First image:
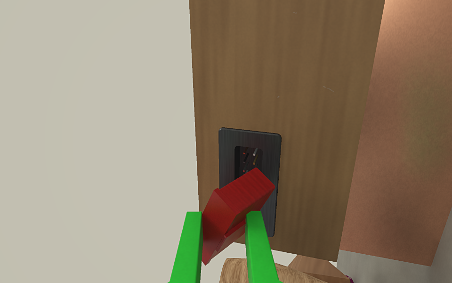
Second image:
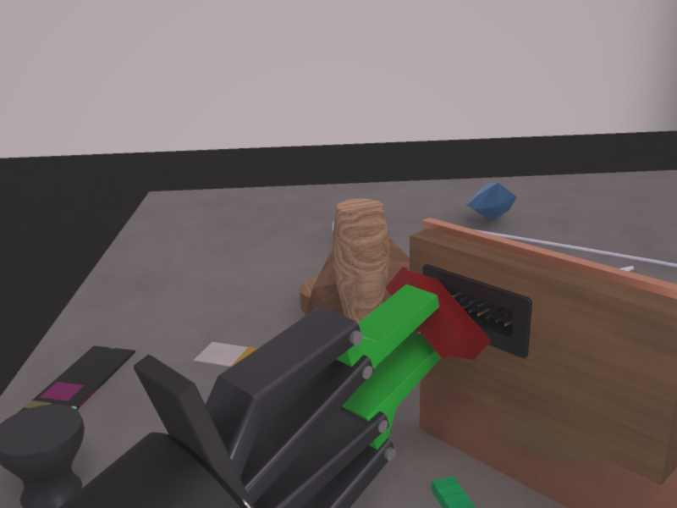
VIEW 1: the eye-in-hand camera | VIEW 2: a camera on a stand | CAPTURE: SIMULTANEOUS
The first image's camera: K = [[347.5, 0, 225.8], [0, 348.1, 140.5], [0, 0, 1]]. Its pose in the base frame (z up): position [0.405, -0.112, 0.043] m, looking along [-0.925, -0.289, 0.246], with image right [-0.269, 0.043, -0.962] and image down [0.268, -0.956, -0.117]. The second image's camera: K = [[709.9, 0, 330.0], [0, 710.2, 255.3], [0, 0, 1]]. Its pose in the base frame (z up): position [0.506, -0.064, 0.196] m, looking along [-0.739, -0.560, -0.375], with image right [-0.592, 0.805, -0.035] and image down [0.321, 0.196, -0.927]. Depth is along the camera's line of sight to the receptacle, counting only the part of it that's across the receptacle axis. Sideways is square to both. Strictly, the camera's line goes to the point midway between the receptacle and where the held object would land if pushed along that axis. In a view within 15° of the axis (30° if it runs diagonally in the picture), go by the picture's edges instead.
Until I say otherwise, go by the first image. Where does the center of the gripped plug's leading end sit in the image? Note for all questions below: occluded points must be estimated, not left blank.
(249, 203)

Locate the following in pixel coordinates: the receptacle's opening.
(247, 186)

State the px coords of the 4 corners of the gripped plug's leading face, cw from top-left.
(256, 166), (276, 186), (243, 235), (226, 216)

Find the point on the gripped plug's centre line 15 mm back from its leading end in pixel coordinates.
(223, 220)

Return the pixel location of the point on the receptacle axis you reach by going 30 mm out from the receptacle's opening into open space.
(228, 232)

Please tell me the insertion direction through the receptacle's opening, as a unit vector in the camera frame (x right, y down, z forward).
[0.27, -0.43, 0.86]

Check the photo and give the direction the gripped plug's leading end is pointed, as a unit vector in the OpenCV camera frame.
[0.69, -0.34, 0.64]

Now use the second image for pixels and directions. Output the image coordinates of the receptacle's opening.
(471, 309)

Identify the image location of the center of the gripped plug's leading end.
(454, 318)

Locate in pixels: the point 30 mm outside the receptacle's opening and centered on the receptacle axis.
(423, 336)

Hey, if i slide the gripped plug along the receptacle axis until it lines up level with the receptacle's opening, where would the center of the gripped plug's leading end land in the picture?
(464, 312)

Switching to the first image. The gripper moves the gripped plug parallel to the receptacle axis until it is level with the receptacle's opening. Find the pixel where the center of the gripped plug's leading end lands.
(252, 194)

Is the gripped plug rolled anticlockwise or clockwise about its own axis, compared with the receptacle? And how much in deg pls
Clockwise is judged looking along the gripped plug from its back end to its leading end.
26° clockwise

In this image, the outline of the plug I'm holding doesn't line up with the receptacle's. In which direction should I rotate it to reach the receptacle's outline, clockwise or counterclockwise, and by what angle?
Counterclockwise, 26°.

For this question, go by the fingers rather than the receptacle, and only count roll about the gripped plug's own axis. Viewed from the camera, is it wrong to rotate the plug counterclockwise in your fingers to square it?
No

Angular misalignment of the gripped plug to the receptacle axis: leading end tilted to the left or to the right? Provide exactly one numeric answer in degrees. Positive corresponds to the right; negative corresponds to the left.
+26

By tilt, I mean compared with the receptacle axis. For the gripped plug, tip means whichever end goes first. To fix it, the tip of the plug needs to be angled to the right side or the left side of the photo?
It needs to be angled to the left side.

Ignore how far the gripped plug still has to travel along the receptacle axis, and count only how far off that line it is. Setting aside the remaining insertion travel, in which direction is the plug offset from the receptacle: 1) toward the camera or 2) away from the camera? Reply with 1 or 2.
2

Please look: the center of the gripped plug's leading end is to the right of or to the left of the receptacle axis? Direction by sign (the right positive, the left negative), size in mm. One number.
+3.1

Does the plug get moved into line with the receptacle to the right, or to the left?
left

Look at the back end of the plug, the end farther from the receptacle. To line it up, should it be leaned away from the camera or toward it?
Toward it

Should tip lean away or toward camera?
away

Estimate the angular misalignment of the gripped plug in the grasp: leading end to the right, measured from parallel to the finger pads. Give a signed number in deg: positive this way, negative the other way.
+44

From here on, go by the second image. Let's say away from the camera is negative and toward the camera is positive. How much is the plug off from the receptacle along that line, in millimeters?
-4.1 mm

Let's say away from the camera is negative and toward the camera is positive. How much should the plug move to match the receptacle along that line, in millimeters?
+4.1 mm
